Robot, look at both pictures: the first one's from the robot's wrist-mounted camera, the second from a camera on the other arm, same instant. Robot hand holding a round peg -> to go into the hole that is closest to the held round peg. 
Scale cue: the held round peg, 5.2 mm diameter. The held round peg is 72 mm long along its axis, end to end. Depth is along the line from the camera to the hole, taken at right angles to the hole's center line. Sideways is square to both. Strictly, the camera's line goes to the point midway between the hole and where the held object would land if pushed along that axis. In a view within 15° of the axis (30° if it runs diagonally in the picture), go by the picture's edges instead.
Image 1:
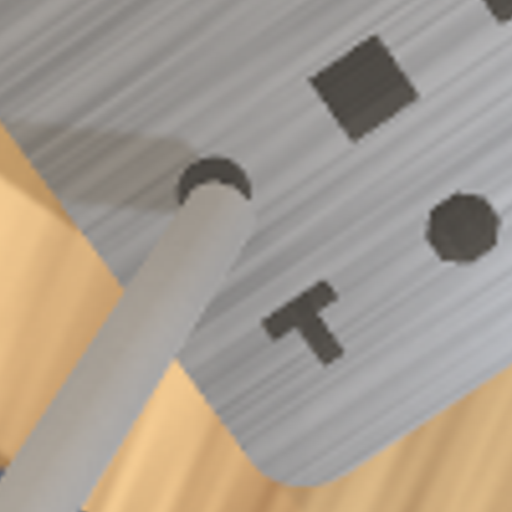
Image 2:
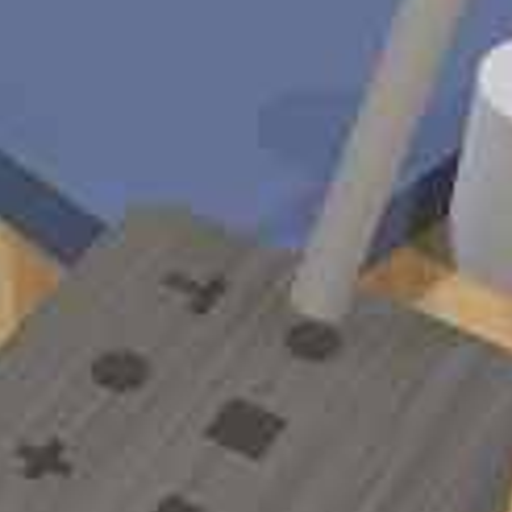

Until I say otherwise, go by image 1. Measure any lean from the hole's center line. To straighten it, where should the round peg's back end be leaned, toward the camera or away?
It should be leaned toward the camera.
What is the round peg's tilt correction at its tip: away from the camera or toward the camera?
The tip needs 5° away from the camera.
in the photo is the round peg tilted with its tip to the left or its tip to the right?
right
